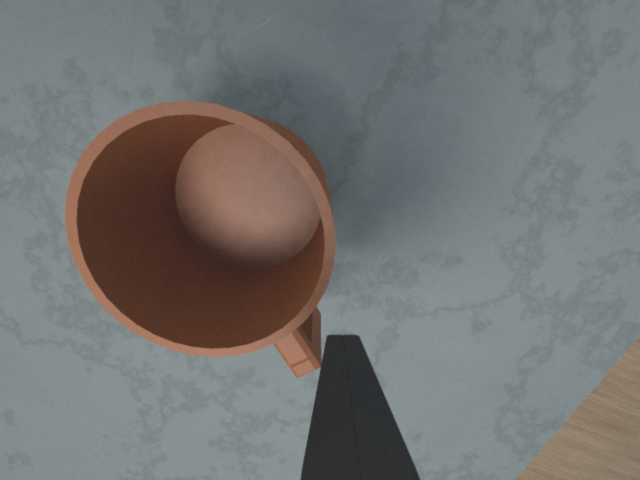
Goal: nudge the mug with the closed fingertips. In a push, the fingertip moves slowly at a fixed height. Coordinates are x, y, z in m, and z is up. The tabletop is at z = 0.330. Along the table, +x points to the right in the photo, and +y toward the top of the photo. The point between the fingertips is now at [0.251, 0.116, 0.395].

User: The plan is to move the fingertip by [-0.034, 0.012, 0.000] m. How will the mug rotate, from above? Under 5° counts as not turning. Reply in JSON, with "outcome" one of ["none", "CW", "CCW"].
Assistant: {"outcome": "CW"}

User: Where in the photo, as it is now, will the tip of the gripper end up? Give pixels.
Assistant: [256, 312]

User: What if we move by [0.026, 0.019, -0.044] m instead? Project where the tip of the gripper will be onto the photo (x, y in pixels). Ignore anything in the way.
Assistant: [387, 254]

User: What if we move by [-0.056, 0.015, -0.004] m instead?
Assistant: [201, 300]

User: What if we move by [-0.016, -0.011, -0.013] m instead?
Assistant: [304, 343]

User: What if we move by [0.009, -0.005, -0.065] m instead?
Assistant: [348, 280]

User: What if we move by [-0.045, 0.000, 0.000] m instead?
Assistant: [230, 339]

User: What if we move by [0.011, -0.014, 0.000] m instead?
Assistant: [367, 368]

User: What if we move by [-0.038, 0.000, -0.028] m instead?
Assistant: [258, 304]

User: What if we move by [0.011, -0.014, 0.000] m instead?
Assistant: [367, 368]
